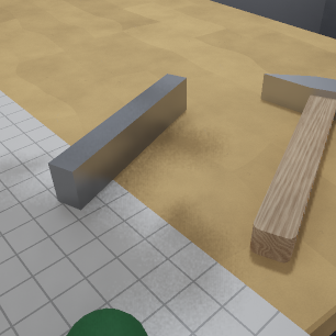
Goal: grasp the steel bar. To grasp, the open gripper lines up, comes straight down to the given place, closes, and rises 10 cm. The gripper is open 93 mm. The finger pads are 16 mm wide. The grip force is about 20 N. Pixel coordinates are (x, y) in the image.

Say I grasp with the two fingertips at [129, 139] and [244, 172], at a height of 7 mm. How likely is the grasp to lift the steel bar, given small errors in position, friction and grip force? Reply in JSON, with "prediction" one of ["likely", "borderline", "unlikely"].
{"prediction": "unlikely"}
